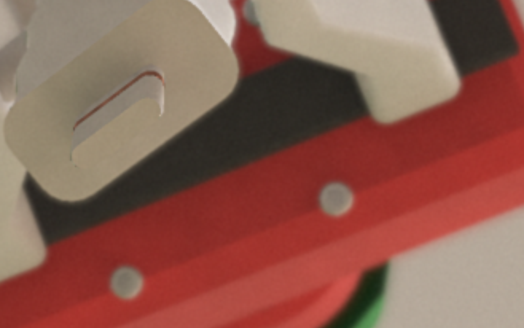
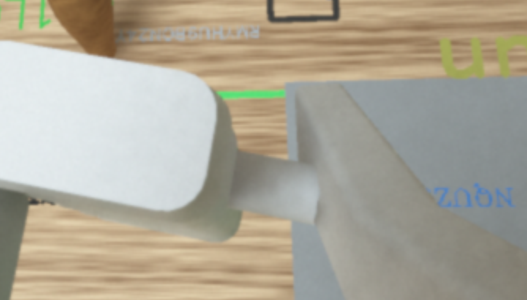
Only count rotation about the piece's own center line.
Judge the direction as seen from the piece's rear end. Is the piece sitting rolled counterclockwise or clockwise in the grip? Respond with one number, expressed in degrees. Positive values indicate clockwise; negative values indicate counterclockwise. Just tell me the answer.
+16.0
